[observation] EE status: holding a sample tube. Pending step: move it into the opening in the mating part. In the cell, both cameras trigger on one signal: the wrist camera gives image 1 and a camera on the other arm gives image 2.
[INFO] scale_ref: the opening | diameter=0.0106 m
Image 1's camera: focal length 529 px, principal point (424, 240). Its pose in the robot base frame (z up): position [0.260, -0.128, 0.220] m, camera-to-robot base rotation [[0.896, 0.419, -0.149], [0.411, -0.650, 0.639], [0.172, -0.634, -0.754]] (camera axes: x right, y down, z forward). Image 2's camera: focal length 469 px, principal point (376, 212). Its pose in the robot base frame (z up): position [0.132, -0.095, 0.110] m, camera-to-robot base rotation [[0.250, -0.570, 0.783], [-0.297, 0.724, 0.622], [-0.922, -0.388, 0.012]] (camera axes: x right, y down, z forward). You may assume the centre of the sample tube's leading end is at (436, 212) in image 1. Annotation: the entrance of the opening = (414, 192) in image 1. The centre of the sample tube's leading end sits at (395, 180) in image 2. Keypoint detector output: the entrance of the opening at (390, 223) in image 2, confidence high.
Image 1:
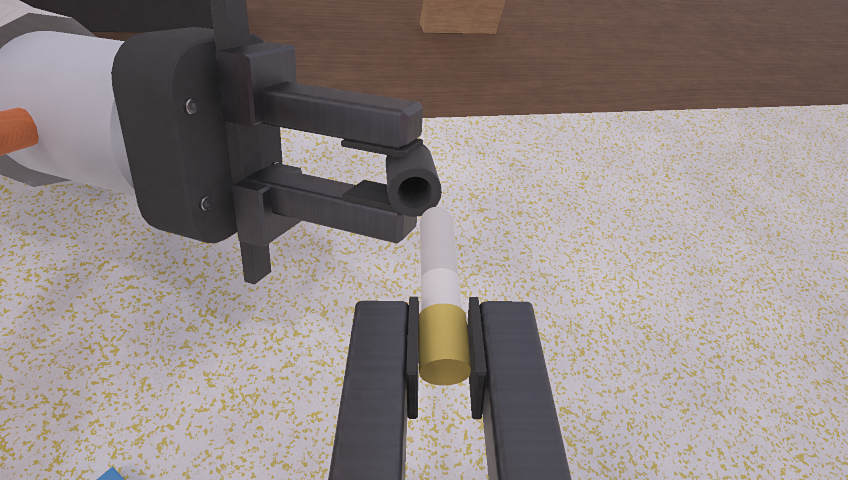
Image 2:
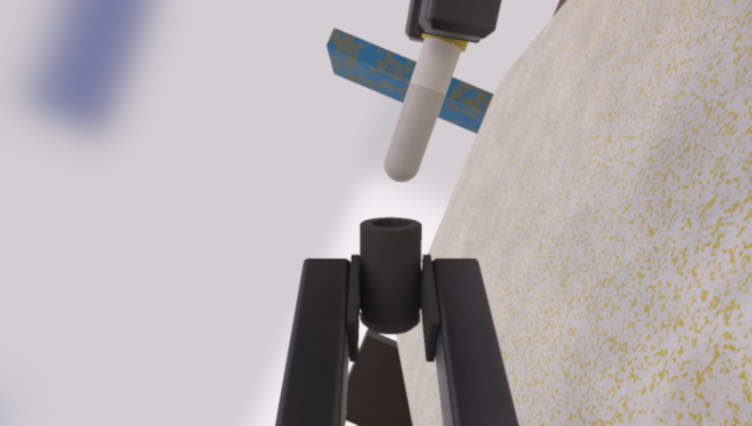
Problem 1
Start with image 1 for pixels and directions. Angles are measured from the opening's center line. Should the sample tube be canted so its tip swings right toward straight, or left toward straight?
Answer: Left
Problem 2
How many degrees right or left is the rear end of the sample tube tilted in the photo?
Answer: 7° left.
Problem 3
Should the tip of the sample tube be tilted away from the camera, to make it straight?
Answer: Yes
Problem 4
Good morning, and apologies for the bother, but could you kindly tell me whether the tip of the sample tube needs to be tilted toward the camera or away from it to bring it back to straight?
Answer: Away
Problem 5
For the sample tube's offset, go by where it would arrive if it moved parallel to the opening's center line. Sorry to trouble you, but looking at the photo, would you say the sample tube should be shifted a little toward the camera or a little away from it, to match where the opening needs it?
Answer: toward
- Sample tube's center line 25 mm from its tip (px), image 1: (439, 279)
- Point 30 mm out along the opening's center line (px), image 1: (423, 239)
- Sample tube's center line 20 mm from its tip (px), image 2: (420, 108)
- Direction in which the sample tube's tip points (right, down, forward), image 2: [-0.32, 0.92, 0.23]
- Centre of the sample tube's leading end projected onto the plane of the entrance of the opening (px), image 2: (395, 218)
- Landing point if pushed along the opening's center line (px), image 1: (432, 197)
